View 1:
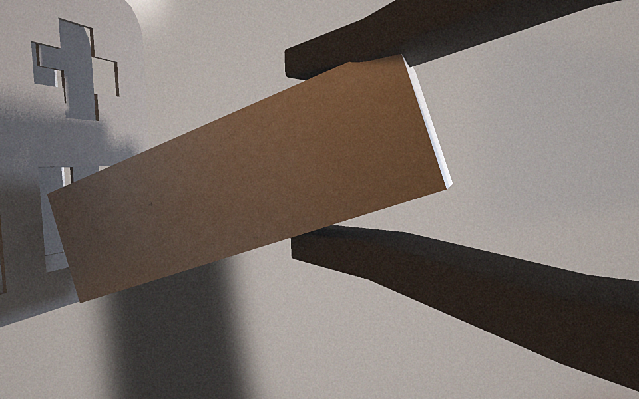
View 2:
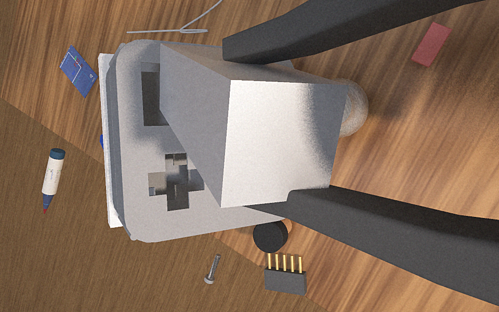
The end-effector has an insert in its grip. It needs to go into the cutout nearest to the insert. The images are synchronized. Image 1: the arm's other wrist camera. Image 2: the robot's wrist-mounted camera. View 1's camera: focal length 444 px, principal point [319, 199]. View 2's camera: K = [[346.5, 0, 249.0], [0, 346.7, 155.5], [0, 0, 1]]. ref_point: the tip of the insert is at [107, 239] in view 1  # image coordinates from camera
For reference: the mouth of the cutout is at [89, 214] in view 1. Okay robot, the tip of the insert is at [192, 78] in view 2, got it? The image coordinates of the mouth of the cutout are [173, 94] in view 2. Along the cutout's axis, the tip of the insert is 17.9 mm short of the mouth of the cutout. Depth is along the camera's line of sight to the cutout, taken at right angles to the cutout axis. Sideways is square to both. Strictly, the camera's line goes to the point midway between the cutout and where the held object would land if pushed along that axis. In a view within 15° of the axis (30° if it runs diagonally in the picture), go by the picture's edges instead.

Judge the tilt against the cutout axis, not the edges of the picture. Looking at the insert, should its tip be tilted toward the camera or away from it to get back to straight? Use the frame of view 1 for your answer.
away
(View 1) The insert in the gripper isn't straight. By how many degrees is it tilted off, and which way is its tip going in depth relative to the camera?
2°, tip toward the camera
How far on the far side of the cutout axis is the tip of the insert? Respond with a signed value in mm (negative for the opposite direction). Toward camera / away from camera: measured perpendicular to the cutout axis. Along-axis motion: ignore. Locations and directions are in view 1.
-6
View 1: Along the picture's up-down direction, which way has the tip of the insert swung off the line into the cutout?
Downward
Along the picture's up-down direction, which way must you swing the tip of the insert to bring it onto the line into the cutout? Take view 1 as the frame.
Upward
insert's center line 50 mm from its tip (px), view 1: [214, 200]
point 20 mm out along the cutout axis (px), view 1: [125, 215]
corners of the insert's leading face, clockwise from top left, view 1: [46, 193], [129, 188], [156, 276], [79, 303]
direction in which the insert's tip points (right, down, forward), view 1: [-0.90, 0.30, 0.33]
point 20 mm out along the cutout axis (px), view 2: [182, 91]
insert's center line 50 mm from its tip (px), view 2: [215, 95]
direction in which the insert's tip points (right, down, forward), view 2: [-0.37, -0.36, 0.86]
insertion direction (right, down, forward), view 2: [-0.46, -0.06, 0.88]
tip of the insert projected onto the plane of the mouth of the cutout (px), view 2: [183, 82]
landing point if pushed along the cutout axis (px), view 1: [75, 237]
